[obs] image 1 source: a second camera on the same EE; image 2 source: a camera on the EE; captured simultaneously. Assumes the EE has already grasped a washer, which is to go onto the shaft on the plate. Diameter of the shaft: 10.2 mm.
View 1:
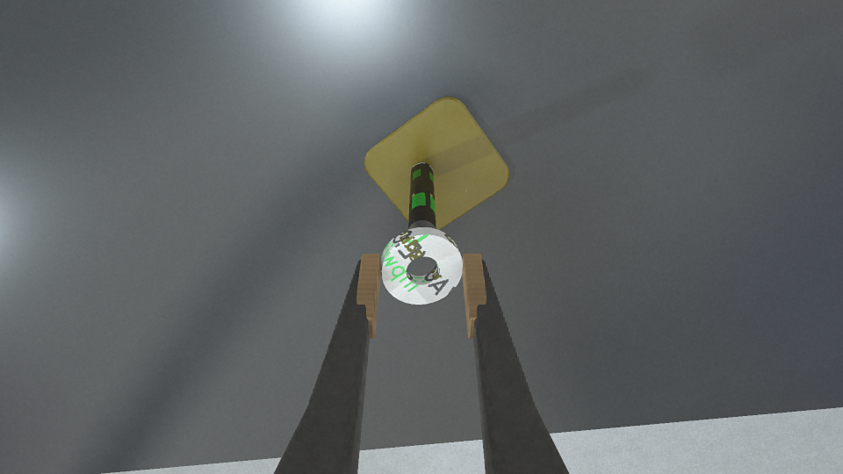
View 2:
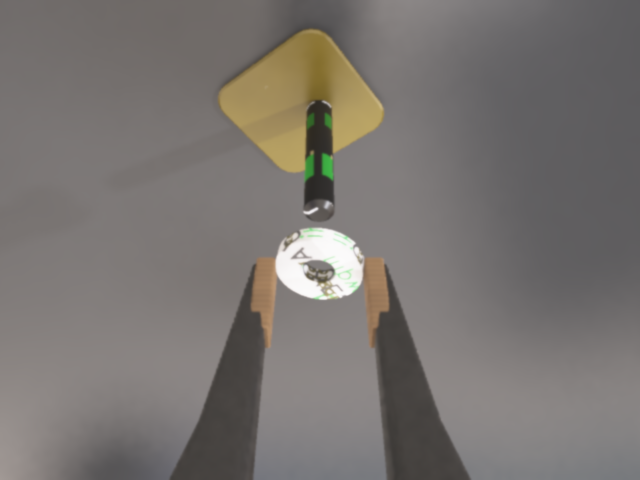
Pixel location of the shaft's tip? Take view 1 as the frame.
(422, 235)
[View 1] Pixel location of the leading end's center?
(420, 262)
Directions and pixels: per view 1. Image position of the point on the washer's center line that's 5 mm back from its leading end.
(422, 270)
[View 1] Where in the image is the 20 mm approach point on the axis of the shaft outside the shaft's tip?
(422, 264)
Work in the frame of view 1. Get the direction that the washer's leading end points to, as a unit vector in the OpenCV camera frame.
[-0.14, -0.48, 0.87]
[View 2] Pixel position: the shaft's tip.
(319, 214)
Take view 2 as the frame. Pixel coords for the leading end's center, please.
(321, 258)
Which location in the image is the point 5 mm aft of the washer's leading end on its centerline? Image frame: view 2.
(318, 270)
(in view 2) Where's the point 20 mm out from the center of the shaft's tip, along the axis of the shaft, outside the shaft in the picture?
(319, 260)
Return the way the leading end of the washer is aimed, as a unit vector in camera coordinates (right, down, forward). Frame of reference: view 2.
[0.14, -0.71, 0.69]
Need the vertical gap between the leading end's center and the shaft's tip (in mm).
19.1 mm
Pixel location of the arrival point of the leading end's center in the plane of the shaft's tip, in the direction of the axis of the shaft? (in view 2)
(321, 214)
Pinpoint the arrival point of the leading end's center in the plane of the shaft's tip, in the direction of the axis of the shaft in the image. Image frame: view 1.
(420, 234)
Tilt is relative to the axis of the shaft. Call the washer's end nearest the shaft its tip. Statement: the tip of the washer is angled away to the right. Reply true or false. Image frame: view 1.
false
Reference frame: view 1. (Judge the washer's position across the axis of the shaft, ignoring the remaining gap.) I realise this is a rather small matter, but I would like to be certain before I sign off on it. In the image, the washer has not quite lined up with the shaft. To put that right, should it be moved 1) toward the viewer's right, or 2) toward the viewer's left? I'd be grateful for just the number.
1
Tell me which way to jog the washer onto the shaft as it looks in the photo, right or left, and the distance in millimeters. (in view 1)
Right, 0.6 millimeters
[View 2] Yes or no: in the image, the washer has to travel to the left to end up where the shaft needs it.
Yes
